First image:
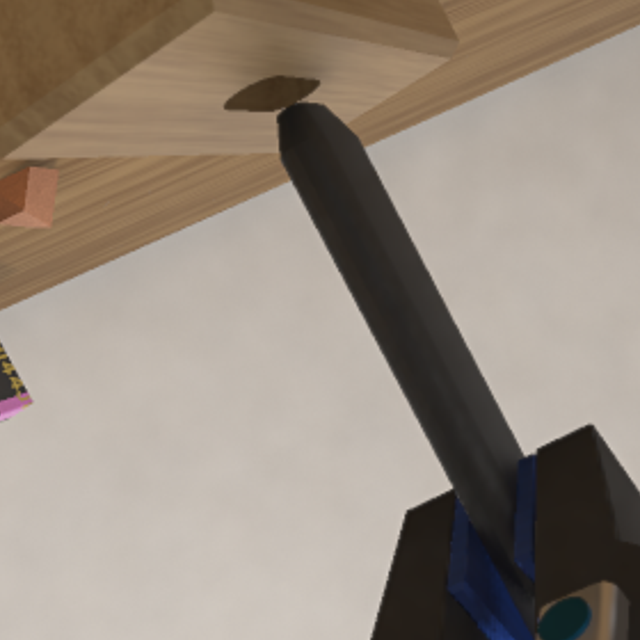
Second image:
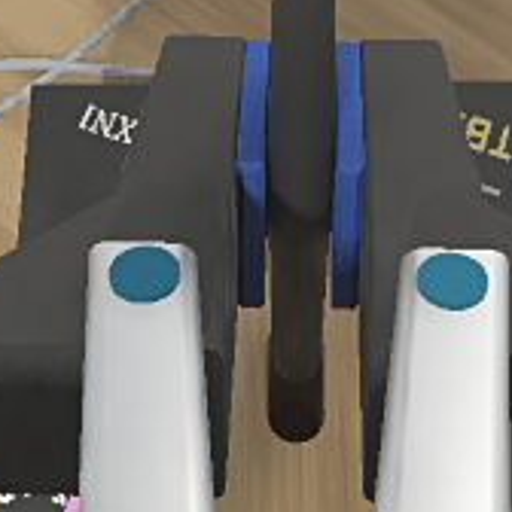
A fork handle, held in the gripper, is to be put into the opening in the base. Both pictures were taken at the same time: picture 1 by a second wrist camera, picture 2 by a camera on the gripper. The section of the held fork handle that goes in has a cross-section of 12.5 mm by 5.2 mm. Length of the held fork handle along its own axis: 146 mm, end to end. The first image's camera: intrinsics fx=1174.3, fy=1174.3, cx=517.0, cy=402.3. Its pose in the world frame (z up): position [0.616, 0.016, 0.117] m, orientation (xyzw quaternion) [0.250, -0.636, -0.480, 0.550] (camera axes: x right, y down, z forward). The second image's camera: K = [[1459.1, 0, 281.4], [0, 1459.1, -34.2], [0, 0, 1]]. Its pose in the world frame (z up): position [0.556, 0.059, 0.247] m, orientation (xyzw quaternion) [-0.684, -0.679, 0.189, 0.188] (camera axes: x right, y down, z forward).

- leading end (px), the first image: (300, 110)
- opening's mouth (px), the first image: (273, 94)
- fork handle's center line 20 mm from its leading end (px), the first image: (397, 294)
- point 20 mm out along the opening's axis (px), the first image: (374, 286)
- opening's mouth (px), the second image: (295, 379)
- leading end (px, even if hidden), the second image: (297, 333)
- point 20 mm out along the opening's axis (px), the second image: (296, 322)
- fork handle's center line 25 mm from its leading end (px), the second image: (298, 254)
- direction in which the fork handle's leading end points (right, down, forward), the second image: [0.00, 0.51, 0.86]
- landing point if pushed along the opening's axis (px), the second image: (297, 337)
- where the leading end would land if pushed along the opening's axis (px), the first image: (293, 97)

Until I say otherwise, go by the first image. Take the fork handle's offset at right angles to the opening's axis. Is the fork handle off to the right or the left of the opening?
It's off to the right.

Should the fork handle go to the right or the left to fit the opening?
It should go to the left.

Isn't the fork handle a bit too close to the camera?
No

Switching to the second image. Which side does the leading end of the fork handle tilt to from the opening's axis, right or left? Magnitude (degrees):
0°

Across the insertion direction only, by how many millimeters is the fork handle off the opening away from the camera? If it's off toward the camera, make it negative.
+5 mm
